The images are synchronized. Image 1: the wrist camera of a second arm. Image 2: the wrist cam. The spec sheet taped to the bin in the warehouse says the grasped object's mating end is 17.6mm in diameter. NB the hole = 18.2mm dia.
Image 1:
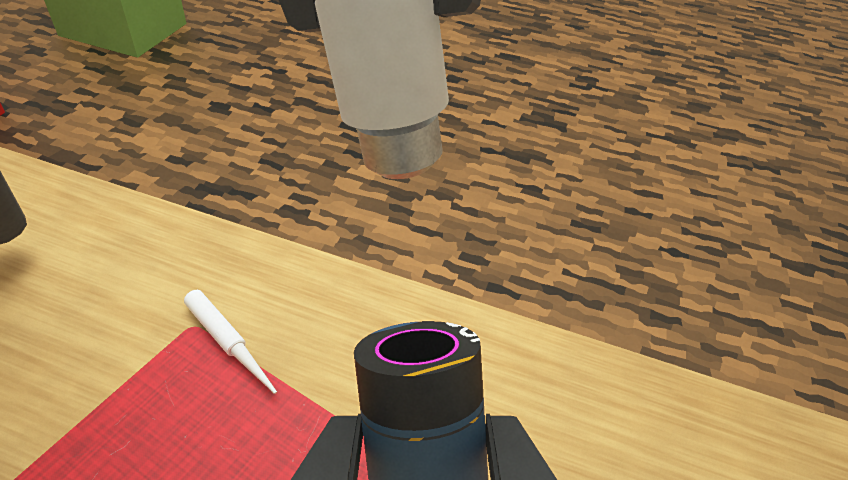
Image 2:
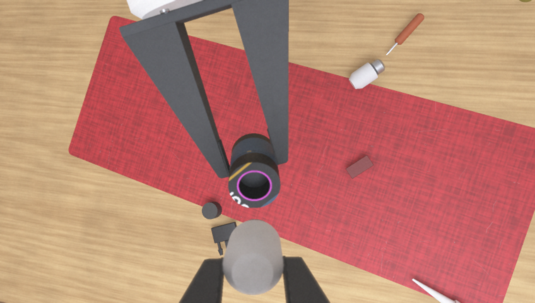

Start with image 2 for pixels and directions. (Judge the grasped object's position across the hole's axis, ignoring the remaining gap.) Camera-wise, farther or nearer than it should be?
Farther
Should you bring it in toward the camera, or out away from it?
In toward the camera
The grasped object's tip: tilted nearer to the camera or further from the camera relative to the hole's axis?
further
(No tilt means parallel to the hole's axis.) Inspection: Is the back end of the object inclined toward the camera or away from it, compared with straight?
The back end is inclined 20° toward the camera.
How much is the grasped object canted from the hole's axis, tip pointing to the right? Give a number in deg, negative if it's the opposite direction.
2
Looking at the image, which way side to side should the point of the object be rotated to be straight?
Left
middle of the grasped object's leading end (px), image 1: (404, 165)
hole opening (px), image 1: (417, 345)
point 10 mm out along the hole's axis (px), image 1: (413, 306)
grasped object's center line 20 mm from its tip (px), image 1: (389, 78)
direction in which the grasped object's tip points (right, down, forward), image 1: [0.14, 0.82, 0.56]
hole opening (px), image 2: (254, 185)
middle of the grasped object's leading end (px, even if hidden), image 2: (255, 235)
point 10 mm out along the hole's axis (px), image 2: (254, 195)
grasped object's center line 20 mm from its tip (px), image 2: (254, 250)
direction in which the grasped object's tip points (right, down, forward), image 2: [-0.01, -0.09, 1.00]
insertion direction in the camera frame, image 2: [-0.04, -0.42, 0.91]
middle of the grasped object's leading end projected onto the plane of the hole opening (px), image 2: (254, 189)
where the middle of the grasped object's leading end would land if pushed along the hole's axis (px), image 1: (419, 341)
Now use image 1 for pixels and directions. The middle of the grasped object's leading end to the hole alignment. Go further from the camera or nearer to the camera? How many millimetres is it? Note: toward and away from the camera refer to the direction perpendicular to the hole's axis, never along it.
2 mm nearer
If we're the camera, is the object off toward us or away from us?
away from us
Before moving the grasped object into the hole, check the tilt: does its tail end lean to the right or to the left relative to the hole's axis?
left
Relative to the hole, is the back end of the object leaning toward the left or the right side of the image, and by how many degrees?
Toward the left side, 5 degrees
